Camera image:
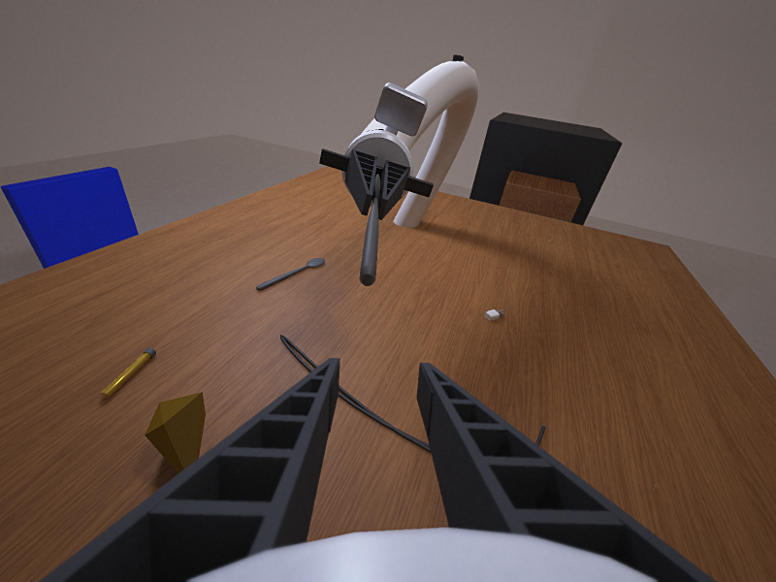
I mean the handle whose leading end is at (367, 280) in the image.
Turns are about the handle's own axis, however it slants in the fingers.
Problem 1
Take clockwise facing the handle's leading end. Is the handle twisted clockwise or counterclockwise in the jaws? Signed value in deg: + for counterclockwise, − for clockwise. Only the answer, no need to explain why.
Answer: 10
